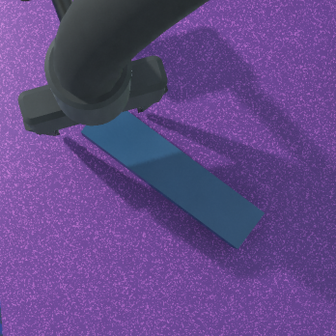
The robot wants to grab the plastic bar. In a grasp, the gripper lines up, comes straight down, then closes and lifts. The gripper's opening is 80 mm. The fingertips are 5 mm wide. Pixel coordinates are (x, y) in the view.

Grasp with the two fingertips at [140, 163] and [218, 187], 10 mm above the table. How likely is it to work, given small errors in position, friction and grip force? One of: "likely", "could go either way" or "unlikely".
unlikely
